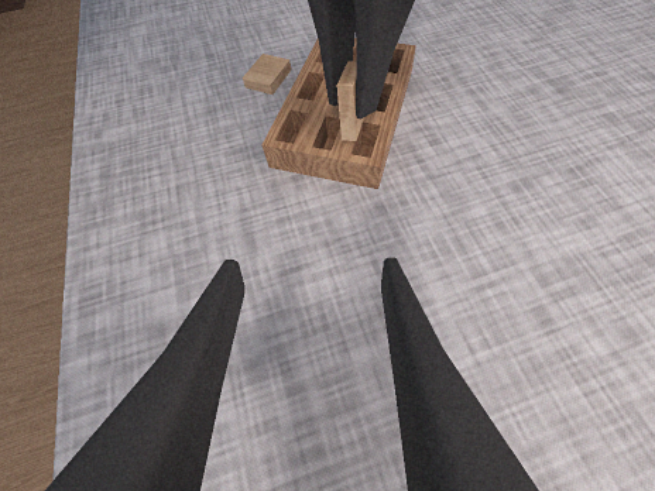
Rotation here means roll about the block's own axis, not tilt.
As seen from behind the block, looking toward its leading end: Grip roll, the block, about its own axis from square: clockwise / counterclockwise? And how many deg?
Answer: 30.7° counterclockwise
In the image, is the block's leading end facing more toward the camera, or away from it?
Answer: Away
